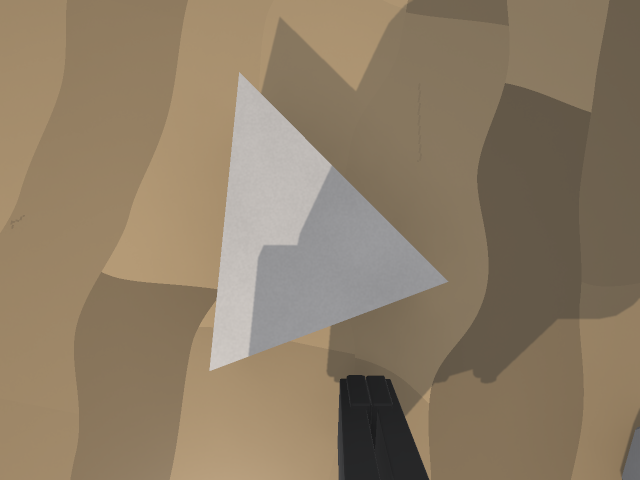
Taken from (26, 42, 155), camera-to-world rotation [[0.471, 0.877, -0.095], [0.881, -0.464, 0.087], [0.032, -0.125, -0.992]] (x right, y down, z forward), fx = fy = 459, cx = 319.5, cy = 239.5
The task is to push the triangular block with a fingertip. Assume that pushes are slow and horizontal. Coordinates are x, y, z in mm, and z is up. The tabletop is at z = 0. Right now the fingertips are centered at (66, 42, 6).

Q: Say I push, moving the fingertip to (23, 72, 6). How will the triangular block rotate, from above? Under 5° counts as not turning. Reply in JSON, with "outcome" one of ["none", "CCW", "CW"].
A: {"outcome": "CCW"}

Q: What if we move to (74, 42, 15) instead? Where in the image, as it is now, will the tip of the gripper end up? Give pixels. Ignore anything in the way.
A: (380, 444)

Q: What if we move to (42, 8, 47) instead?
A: (201, 433)

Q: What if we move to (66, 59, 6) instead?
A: (410, 384)
